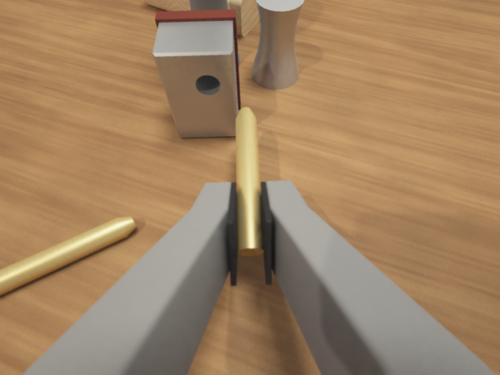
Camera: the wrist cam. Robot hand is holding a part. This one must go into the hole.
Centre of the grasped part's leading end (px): [245, 111]
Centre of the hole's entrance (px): [208, 85]
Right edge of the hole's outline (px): [220, 85]
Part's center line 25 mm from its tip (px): [247, 157]
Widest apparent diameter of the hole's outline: 25 px
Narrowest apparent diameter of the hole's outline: 20 px
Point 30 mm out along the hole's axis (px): [204, 140]
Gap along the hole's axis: 5.7 mm
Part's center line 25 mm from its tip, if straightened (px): [246, 156]
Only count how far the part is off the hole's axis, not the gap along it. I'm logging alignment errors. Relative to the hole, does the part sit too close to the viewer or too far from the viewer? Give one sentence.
It sits too far from the viewer.
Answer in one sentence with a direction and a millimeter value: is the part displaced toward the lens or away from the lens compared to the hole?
It is displaced 8.5 mm away from the lens.
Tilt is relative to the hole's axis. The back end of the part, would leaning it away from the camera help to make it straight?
No
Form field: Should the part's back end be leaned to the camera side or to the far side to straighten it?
The back end should be leaned 2° to the camera side.
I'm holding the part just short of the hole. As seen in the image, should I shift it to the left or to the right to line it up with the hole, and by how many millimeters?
To the left, 16.4 mm
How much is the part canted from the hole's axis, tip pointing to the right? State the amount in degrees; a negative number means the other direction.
-1
